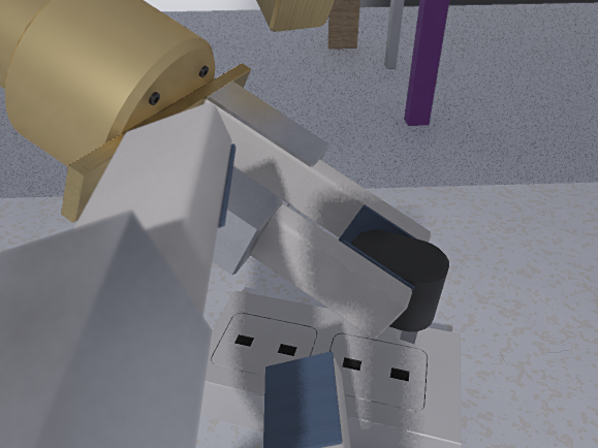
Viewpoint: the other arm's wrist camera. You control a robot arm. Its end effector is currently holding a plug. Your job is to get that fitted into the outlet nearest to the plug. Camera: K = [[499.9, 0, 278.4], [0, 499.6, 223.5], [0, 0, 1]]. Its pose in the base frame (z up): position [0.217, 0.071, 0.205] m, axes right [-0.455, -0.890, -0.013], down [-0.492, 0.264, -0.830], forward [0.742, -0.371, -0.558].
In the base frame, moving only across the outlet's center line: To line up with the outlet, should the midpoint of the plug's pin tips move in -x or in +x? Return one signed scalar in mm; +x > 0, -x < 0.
+0.5
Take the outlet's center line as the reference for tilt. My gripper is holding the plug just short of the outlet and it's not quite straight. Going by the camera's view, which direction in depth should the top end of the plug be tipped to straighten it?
Away from the camera
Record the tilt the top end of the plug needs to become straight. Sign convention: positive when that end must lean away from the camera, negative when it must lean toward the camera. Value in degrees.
2°
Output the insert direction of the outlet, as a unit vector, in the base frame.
[0.00, 0.00, -1.00]
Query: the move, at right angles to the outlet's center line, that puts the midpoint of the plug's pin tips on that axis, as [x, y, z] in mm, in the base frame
[0.5, 0.3, 0.0]
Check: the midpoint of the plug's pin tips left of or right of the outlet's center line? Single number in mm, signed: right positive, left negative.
+0.6
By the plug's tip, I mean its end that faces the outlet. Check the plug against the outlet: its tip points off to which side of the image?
Left
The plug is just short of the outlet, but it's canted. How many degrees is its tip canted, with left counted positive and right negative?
+3°
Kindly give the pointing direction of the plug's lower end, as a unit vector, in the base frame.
[0.06, 0.01, -1.00]
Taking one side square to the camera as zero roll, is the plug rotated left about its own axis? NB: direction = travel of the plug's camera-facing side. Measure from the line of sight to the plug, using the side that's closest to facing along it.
Yes
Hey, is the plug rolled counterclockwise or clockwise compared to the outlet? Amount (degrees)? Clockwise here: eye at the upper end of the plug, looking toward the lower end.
Clockwise, 7°
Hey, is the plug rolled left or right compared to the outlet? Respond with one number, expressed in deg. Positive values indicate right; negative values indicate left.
-7
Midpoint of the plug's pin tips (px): [382, 330]
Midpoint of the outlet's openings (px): [375, 369]
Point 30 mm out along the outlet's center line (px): [382, 322]
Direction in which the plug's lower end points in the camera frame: [-0.02, 0.80, 0.60]
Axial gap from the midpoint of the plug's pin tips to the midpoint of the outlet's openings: 25.1 mm
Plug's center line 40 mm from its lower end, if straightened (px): [393, 257]
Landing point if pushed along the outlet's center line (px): [376, 369]
